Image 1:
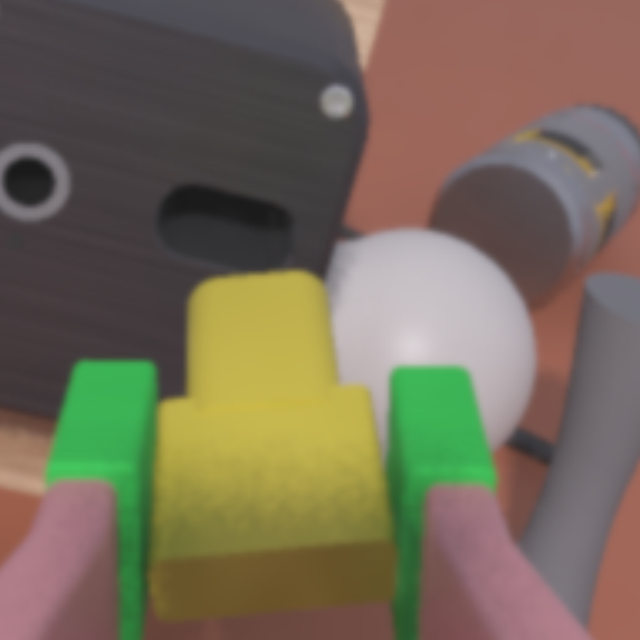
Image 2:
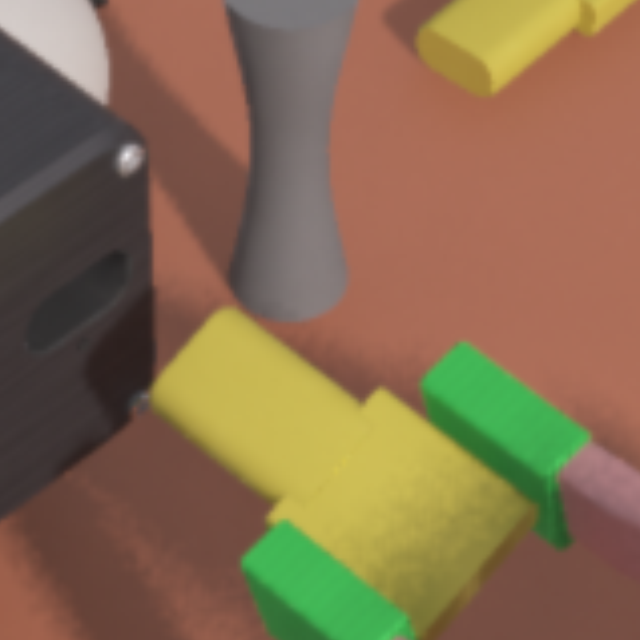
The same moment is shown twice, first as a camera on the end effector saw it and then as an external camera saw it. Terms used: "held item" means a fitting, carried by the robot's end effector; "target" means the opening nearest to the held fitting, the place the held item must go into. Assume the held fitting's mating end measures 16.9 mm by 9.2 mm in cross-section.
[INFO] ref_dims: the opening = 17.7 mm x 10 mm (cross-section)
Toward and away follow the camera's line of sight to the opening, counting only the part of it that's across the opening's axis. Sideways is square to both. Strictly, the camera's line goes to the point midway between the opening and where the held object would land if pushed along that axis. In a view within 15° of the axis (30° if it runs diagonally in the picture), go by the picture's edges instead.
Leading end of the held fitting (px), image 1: (258, 306)
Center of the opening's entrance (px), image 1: (226, 231)
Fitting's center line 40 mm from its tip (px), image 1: (272, 527)
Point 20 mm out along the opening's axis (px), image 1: (220, 293)
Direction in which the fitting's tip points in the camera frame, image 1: [-0.06, -0.43, 0.90]
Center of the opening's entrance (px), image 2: (80, 302)
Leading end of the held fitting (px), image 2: (191, 357)
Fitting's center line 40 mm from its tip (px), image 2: (432, 543)
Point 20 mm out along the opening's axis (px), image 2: (186, 387)
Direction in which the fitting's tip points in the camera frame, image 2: [-0.74, -0.57, 0.36]
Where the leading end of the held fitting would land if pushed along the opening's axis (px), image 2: (110, 293)
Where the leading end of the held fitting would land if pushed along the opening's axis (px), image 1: (260, 257)

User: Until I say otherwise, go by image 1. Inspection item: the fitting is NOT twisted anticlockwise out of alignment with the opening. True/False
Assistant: False

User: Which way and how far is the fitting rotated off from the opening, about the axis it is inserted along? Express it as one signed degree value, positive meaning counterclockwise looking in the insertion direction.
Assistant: +19°

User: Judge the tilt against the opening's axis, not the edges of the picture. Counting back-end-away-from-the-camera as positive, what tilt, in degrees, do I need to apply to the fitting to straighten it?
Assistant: -8 degrees

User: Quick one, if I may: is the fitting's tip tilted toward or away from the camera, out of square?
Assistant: Toward

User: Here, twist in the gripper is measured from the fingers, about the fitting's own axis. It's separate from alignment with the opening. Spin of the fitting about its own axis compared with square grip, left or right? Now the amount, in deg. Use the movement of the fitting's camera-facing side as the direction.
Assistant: Left, 5°

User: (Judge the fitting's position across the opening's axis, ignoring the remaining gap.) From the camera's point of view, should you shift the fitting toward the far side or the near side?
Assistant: The near side
